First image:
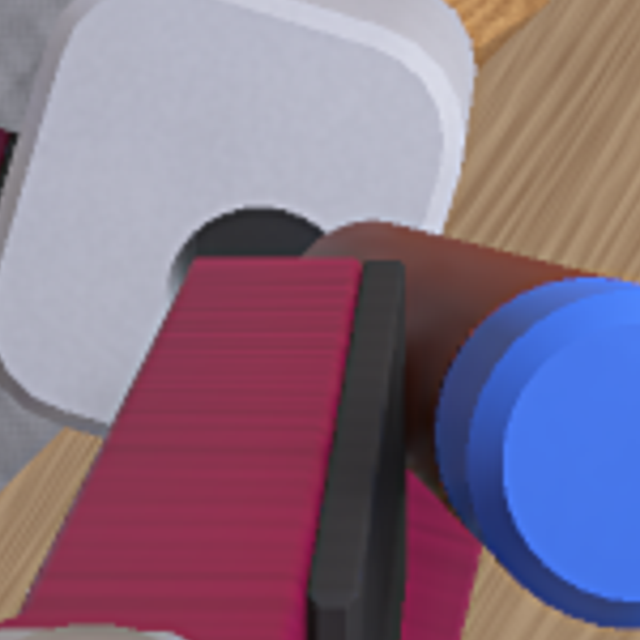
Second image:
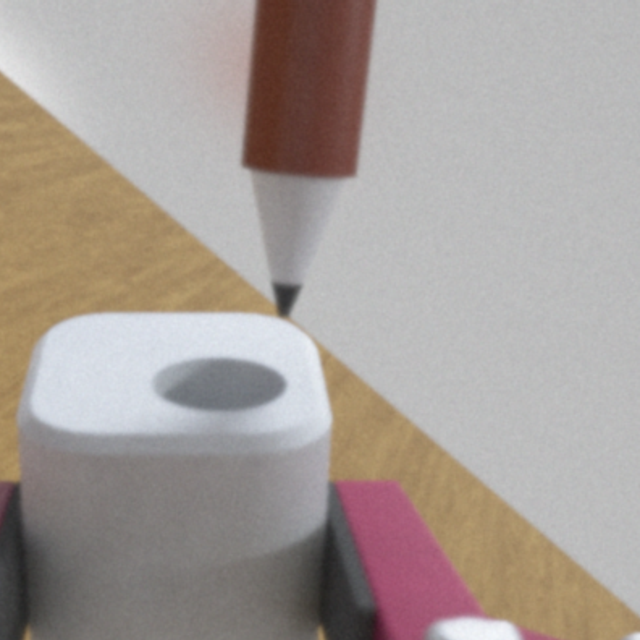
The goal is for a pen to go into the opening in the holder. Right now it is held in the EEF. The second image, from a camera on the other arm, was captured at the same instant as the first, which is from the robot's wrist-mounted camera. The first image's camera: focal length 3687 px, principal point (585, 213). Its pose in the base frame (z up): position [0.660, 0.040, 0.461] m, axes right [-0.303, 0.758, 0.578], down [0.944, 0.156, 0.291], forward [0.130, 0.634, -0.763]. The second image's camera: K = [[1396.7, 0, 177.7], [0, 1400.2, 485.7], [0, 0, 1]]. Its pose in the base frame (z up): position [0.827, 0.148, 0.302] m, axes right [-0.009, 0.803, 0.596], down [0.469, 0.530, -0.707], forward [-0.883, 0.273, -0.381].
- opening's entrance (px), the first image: (260, 301)
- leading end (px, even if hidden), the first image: (357, 297)
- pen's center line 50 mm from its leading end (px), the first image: (422, 335)
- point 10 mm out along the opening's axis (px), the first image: (249, 326)
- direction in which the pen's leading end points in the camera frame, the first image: [-0.13, -0.02, 0.99]
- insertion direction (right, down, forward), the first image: [-0.01, -0.13, 0.99]
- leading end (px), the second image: (283, 316)
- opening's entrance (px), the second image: (219, 383)
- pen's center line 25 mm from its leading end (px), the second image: (311, 41)
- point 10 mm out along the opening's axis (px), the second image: (220, 282)
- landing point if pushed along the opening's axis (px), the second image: (281, 370)
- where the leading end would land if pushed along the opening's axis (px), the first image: (360, 284)

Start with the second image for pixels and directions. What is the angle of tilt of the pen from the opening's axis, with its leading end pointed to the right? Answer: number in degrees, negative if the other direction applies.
-4

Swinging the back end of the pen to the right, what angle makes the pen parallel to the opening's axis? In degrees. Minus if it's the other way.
-4

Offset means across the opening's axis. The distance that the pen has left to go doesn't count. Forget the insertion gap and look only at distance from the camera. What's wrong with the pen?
Too far from the camera.

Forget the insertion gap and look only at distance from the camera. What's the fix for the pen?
Move it toward the camera.

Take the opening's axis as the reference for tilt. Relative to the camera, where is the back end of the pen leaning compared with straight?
Away from the camera

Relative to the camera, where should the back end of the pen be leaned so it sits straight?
Toward the camera
